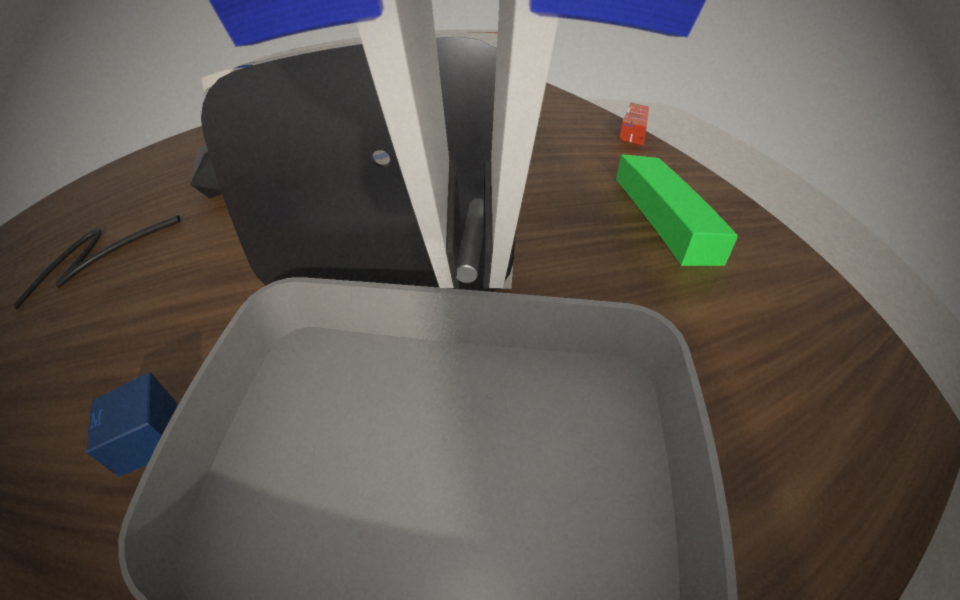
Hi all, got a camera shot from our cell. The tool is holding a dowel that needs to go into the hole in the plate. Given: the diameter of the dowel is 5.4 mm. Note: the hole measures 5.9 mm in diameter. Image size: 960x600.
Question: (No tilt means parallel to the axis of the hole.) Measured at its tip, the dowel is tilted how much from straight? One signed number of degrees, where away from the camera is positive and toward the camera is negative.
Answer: -2.7°
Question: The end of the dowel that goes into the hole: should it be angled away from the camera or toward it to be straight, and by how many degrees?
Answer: Away from the camera, 2.7°
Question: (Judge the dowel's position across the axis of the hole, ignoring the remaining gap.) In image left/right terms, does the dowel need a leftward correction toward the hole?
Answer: Yes
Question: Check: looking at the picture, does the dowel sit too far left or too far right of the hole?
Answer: Too far right
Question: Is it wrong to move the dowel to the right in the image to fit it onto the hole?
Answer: Yes
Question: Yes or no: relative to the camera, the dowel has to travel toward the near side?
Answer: Yes
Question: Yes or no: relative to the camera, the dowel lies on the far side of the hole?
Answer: Yes
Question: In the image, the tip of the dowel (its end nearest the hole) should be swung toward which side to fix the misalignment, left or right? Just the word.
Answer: left
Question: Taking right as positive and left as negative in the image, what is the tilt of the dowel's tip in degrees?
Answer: 4.7°
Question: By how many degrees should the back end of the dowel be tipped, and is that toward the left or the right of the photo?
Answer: 4.7°, toward the right.
